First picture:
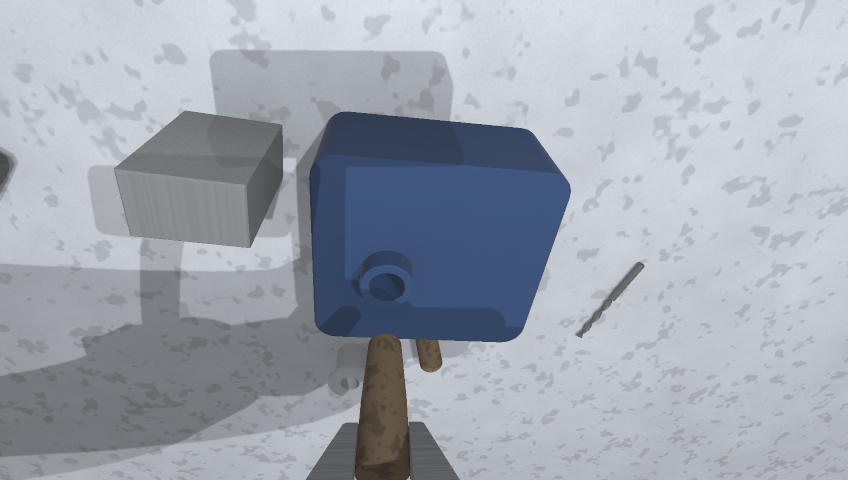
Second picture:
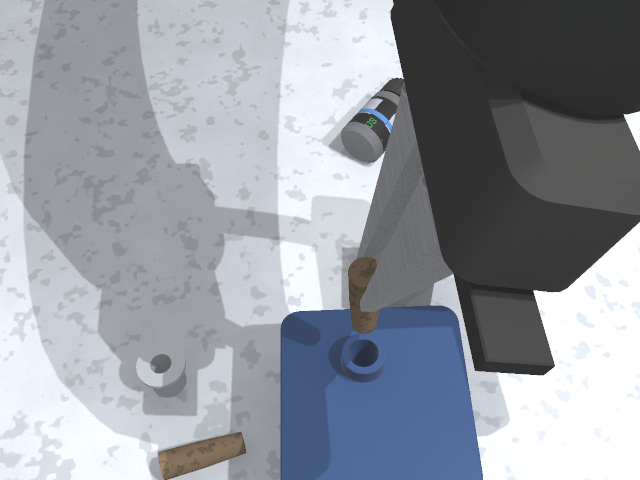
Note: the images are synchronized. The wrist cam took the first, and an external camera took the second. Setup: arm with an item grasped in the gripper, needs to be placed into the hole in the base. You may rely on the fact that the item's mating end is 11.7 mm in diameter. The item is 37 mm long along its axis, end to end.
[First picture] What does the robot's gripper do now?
It's lined up and straight, so slide it straight in.
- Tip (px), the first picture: (384, 345)
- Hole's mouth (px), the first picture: (386, 287)
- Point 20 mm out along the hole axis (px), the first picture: (386, 331)
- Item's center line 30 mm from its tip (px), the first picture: (383, 443)
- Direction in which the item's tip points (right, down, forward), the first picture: [-0.06, -0.57, 0.82]
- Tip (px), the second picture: (364, 323)
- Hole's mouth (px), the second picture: (363, 352)
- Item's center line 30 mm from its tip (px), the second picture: (365, 282)
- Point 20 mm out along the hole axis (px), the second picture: (364, 330)
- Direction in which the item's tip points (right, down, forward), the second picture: [0.03, 0.57, 0.82]
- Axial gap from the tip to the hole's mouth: 25.4 mm
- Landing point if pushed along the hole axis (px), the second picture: (363, 352)
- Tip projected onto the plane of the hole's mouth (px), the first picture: (386, 287)
